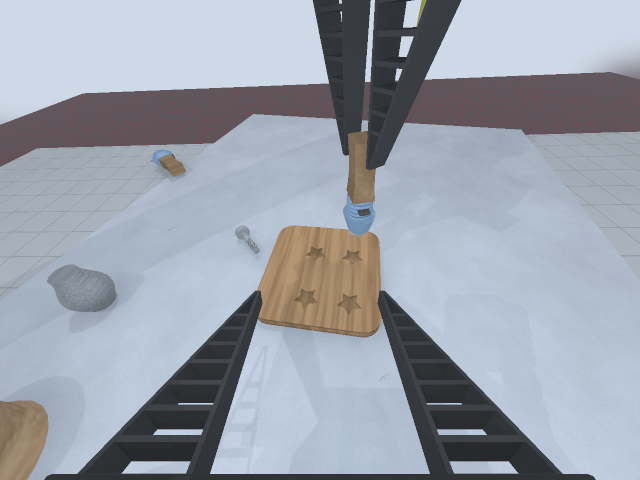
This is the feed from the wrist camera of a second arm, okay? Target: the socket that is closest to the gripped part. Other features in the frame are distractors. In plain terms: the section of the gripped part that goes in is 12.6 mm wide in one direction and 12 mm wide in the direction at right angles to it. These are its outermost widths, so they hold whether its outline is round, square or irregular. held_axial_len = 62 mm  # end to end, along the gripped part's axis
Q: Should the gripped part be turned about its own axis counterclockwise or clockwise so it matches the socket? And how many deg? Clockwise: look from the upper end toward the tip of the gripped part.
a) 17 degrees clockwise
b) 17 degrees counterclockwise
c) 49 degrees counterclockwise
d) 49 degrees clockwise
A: a
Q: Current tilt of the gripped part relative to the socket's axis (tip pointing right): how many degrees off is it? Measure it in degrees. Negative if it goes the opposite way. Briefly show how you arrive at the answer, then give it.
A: Tip at (357, 232)
50 mm back along its center line: (362, 161)
If it were straight, that would be at (365, 163)
The difference has a component of 3.6 px left
At about 1.93 px/mm, that's 3.6 / 1.93 = 1.9 mm
Its upper end leans asin(1.9 / 50) = 2° that way, so its tip points right
=> +2
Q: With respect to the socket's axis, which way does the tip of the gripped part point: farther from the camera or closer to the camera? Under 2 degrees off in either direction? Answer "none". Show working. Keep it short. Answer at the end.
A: Tip at (357, 232)
50 mm back along its center line: (362, 161)
If it were straight, that would be at (365, 163)
The difference has a component of 2.2 px farther from the camera
At about 0.94 px/mm, that's 2.2 / 0.94 = 2.3 mm
Its upper end leans asin(2.3 / 50) = 3° that way, so its tip points closer to the camera
=> Closer
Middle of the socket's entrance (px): (352, 256)
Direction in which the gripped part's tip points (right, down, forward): [0.07, 0.72, 0.69]
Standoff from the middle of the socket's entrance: 25.3 mm
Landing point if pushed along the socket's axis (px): (355, 255)
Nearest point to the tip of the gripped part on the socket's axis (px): (354, 233)
